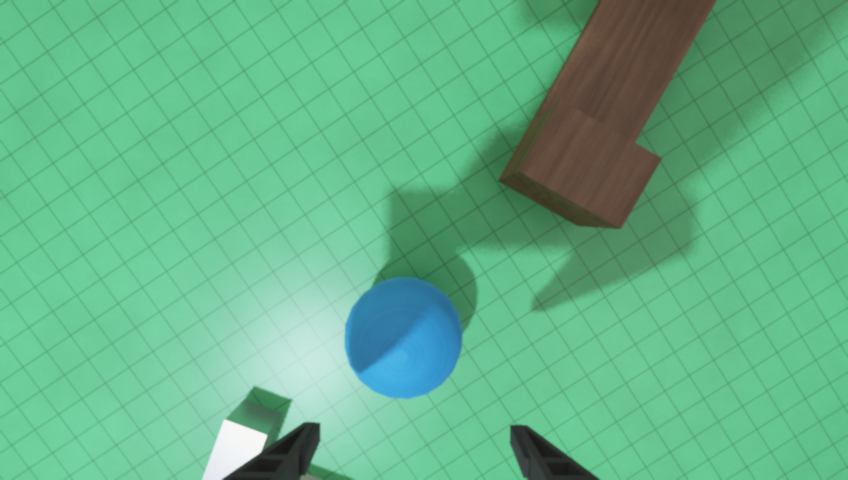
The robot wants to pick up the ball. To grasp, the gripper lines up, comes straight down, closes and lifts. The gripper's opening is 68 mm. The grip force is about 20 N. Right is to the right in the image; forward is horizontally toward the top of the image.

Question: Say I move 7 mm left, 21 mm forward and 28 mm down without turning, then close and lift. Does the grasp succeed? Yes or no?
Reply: No

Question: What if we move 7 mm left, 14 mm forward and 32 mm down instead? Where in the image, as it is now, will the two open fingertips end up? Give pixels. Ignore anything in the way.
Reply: (322, 360) and (477, 362)
